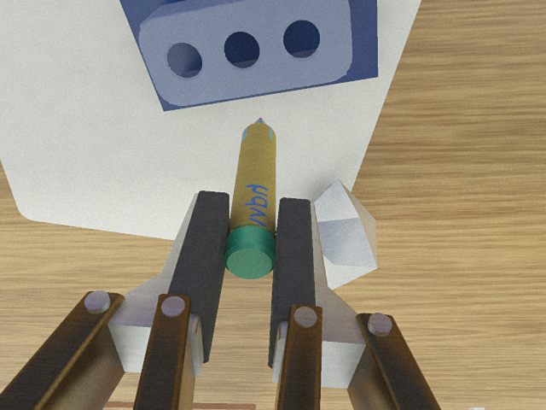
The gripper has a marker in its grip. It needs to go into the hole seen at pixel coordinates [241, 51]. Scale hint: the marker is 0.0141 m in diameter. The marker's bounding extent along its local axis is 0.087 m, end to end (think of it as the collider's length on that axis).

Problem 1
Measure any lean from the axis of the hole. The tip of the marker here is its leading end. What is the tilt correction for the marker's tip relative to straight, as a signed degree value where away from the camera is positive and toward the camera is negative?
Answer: -1.8°
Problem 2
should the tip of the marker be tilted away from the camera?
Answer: no
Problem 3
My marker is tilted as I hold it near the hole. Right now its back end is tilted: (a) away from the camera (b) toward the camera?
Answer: b
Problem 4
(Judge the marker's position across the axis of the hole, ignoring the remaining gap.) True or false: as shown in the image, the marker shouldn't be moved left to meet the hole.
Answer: False
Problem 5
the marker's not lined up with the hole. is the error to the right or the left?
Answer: to the right
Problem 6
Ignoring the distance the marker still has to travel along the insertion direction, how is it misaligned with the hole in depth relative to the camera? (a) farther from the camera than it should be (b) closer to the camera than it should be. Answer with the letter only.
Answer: a
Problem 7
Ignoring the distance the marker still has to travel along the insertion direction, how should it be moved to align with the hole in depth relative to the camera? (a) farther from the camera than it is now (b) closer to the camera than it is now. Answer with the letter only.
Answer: b
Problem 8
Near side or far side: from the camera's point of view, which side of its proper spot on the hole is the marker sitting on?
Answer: Far side
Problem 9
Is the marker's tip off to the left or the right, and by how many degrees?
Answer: The left, 1.5°
